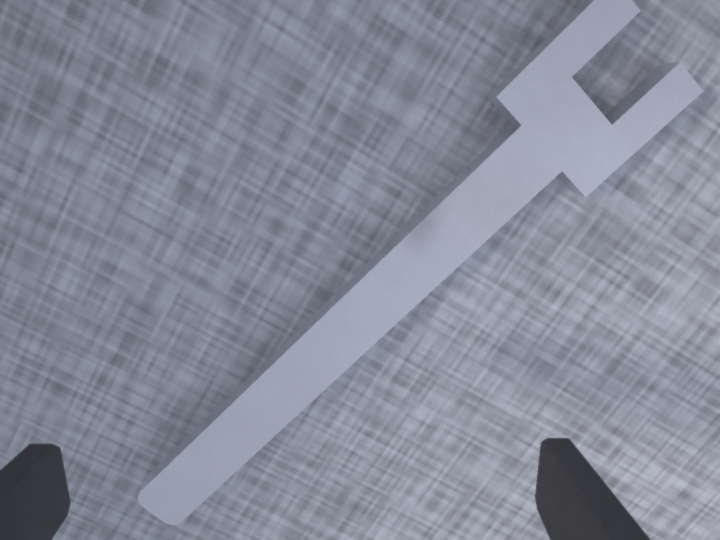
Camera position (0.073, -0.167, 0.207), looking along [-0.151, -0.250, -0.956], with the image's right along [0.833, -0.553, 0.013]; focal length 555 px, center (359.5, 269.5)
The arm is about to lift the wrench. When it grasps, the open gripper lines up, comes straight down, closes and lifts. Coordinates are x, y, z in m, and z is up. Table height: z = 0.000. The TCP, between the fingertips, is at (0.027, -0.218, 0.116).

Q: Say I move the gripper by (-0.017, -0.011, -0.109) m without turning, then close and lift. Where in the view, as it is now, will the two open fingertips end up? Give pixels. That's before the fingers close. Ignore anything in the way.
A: (191, 334) and (422, 332)

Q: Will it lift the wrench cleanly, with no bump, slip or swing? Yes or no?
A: No

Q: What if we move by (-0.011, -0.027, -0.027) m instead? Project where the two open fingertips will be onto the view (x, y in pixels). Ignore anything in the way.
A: (161, 503) and (517, 499)

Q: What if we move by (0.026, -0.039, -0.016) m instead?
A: (301, 494) and (692, 490)

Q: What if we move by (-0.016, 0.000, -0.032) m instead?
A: (80, 423) and (439, 419)

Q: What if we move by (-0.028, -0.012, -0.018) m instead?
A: (48, 516) and (431, 512)

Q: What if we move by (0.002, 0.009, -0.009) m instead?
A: (66, 410) and (511, 406)

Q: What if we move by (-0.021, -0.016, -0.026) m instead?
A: (98, 490) and (460, 486)

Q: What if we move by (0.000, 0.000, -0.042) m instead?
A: (143, 371) and (486, 368)
